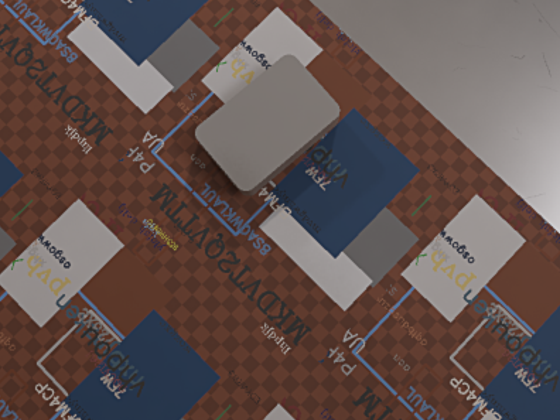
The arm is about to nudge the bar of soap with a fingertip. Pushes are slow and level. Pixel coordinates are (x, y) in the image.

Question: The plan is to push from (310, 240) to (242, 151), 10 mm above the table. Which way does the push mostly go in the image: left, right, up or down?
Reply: up

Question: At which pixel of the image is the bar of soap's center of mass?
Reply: (268, 125)

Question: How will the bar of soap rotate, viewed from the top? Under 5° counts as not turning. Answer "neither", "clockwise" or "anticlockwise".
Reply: clockwise
